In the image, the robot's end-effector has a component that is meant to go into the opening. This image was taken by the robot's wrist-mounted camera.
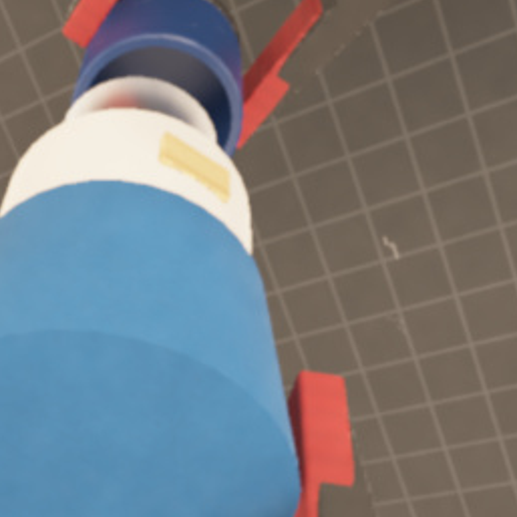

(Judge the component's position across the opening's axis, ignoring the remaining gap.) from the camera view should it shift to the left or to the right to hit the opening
to the right
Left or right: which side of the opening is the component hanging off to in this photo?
left
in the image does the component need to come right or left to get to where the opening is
right
